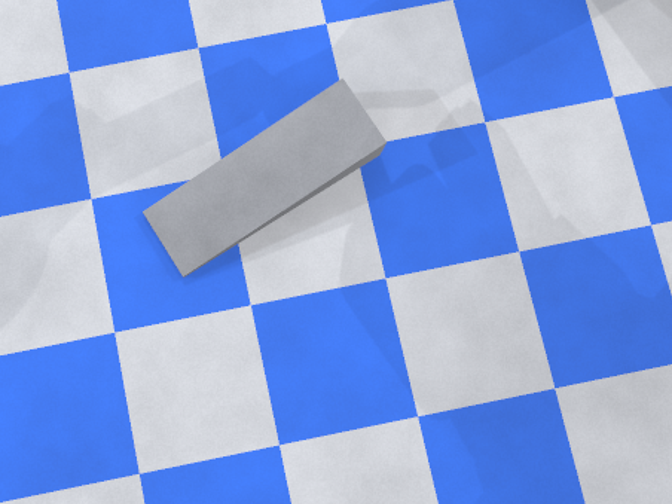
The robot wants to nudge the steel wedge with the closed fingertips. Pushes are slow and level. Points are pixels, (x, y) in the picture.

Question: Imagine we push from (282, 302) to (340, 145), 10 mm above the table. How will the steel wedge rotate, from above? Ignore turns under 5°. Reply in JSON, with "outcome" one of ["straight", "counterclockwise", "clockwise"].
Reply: {"outcome": "counterclockwise"}
